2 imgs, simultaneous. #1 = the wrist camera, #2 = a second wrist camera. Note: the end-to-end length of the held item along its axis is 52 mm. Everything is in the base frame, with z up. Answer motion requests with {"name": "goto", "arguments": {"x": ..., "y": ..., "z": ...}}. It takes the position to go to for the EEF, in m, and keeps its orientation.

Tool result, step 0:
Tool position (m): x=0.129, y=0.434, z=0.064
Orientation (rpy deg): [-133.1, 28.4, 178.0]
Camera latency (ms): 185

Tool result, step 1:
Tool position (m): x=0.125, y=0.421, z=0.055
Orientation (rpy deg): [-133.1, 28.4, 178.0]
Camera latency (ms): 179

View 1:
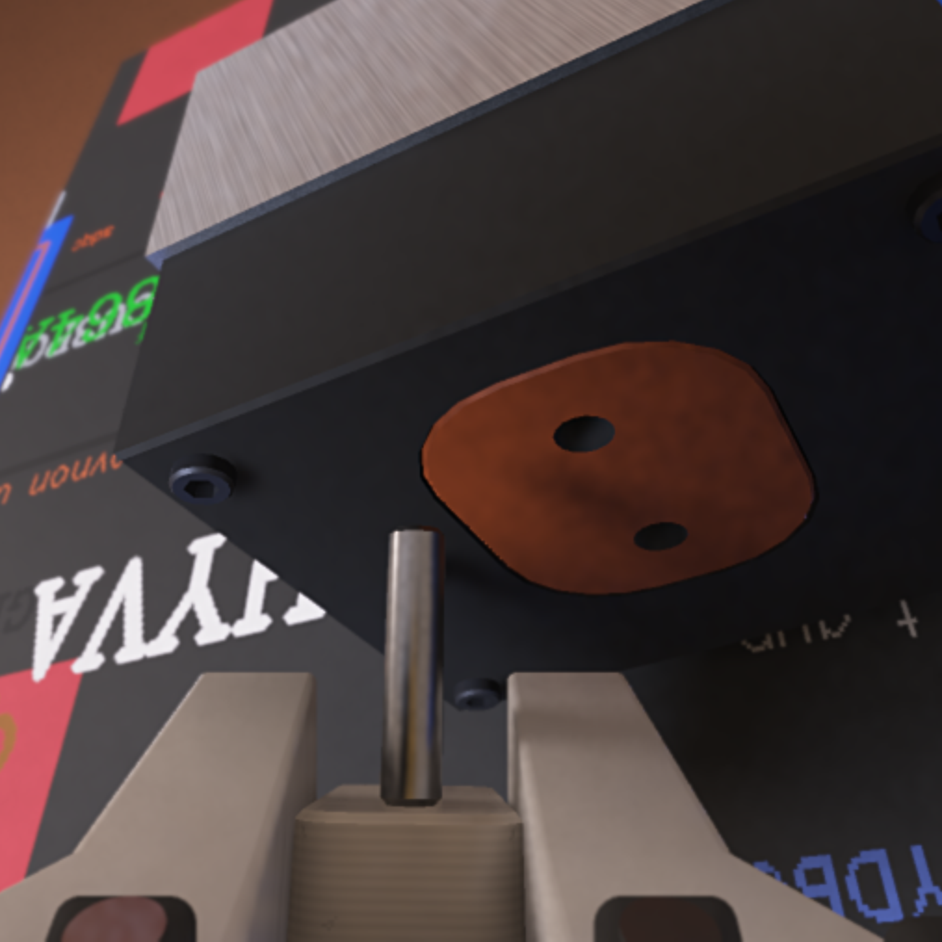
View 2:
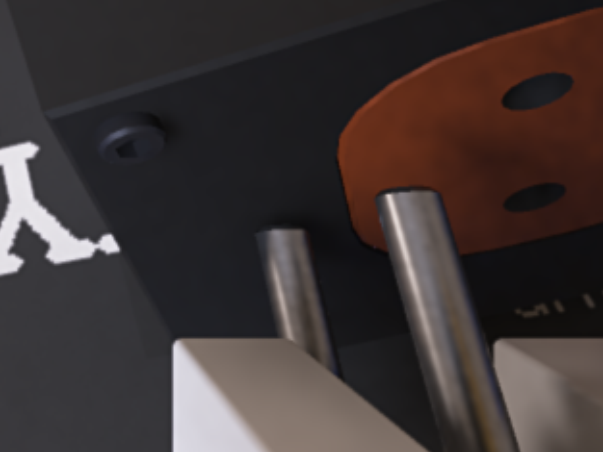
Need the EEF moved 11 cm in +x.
{"name": "goto", "arguments": {"x": 0.235, "y": 0.421, "z": 0.055}}

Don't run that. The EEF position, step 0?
x=0.129, y=0.434, z=0.064

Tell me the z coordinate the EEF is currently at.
0.055
